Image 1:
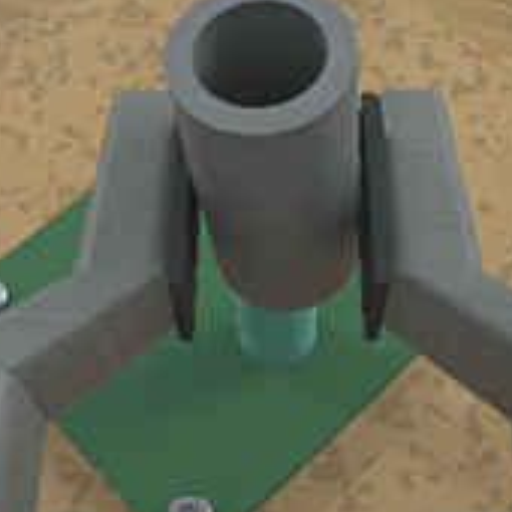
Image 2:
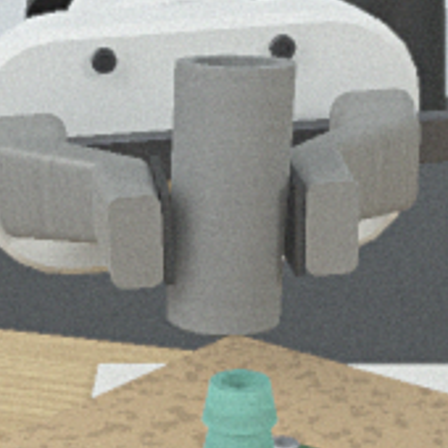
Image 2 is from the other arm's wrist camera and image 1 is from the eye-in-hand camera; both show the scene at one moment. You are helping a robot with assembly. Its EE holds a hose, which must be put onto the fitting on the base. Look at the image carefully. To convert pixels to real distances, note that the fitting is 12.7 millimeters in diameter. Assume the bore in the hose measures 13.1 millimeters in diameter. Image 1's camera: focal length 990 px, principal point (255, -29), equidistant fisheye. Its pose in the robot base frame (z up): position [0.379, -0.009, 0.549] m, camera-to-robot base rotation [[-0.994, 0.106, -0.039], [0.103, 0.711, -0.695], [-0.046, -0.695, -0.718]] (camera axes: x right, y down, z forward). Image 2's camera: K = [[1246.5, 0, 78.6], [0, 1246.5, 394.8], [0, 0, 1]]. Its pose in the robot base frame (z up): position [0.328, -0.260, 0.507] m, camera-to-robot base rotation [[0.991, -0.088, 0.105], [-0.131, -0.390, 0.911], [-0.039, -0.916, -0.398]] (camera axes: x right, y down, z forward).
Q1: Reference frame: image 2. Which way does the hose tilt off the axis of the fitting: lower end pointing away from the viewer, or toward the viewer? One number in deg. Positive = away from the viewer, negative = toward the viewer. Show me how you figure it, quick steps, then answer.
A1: If it were straight, the hose would be seen about 70° from end-on
It's seen about 72° from end-on
Its rear end leans 72 - 70 = 2° away from the viewer, so its lower end points toward the viewer
=> -2
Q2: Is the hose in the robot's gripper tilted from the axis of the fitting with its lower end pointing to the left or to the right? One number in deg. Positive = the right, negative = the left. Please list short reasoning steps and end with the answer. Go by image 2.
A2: Lower end at (222, 318)
30 mm back along its center line: (231, 136)
If it were straight, that would be at (224, 137)
The difference has a component of 7.7 px to the right
At about 6.44 px/mm, that's 7.7 / 6.44 = 1.2 mm
Its rear end leans asin(1.2 / 30) = 2° that way, so its lower end points to the left
=> -2
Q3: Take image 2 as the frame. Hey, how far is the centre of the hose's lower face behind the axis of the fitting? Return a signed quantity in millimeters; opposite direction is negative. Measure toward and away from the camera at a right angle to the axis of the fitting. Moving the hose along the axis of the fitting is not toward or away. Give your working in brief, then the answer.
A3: Image 2: lower end at (222, 318), fitting at (240, 380)
Image 1: lower end at (287, 246), fitting at (271, 249)
Let g be the gap along the axis, d the offset away from image 2's camera, and s the offset to the right in image 2
s ≈ -2.9 mm
In image 2 it looks 10.3 mm out along the axis: 0.92 g + 0.39 d = 10.3
In image 1 it looks 0.2 mm out along the axis: 0.47 g - 0.87 d + 0.17 s = 0.2
Solving: g = 9.4 mm, d = 4.3 mm
=> +4.3
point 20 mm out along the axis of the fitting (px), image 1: (266, 173)
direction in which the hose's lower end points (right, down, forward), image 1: [0.09, 0.67, 0.74]
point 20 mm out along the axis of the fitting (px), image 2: (241, 264)
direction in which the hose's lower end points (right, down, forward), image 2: [0.00, 0.93, 0.37]
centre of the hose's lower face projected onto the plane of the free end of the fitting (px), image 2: (222, 370)
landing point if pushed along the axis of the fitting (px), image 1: (288, 278)
